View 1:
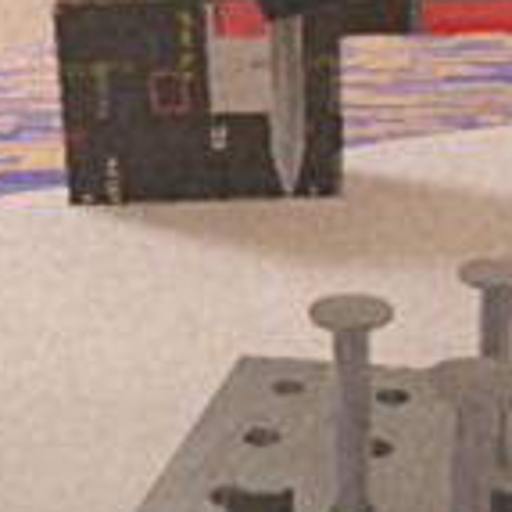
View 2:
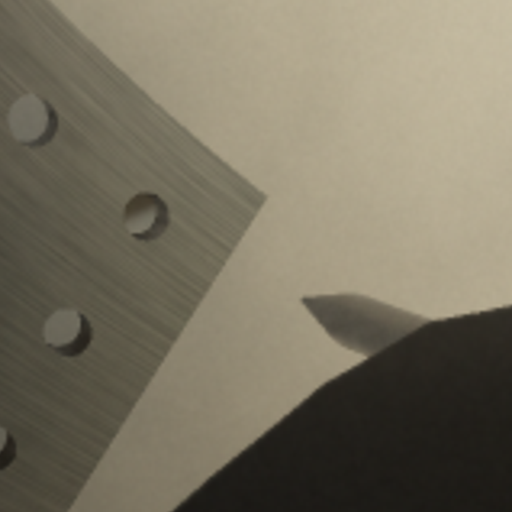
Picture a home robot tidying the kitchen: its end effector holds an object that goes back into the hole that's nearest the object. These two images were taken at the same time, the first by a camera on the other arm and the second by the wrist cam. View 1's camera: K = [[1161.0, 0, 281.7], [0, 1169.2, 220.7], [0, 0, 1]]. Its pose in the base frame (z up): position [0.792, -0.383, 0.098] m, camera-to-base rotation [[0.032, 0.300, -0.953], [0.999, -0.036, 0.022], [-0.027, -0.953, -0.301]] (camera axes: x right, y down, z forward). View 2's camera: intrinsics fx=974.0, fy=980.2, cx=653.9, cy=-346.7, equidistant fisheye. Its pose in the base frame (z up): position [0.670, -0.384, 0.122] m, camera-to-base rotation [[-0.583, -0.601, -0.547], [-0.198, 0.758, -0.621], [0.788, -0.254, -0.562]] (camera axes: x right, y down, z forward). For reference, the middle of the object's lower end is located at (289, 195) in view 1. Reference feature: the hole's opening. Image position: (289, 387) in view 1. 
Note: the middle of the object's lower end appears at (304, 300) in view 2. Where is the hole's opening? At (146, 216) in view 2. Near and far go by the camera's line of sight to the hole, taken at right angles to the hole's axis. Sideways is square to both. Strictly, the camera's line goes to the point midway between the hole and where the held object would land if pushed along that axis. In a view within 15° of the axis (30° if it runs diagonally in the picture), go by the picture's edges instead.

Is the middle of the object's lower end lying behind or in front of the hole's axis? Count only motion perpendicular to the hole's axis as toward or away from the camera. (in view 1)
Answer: behind
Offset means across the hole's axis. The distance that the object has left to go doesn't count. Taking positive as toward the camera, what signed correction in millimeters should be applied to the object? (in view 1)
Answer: +2 mm
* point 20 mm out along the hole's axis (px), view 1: (285, 271)
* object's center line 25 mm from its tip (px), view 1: (284, 34)
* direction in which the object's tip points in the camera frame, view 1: [0.03, 0.95, 0.31]
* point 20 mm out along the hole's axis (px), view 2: (228, 257)
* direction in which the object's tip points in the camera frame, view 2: [-0.78, 0.26, 0.56]
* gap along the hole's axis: 32 mm
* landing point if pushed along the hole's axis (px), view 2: (156, 228)
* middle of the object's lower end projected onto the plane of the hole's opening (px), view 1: (294, 383)
